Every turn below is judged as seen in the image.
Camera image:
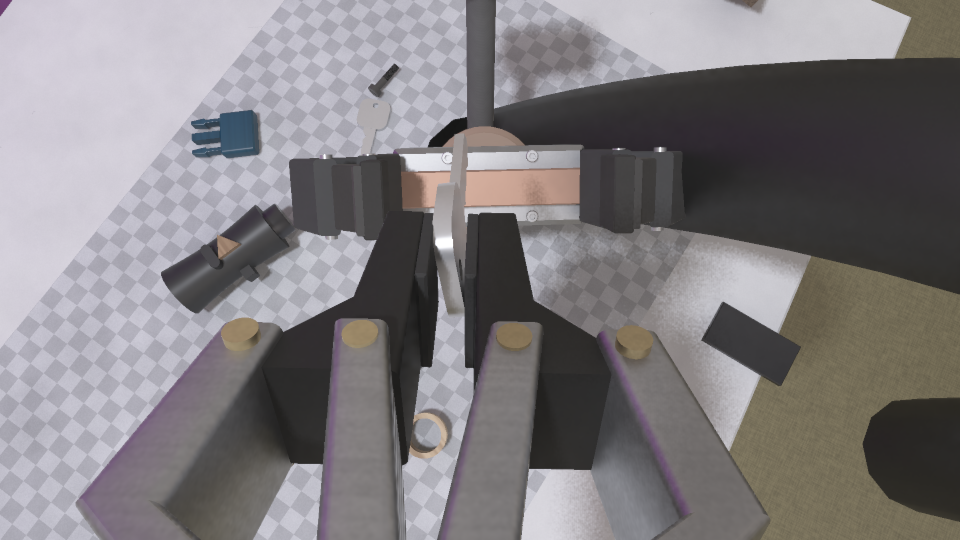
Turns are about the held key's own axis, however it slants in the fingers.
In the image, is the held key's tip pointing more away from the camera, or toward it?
Away

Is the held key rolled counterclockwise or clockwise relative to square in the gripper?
Counterclockwise

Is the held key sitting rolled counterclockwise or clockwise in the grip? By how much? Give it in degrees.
8.3 degrees counterclockwise
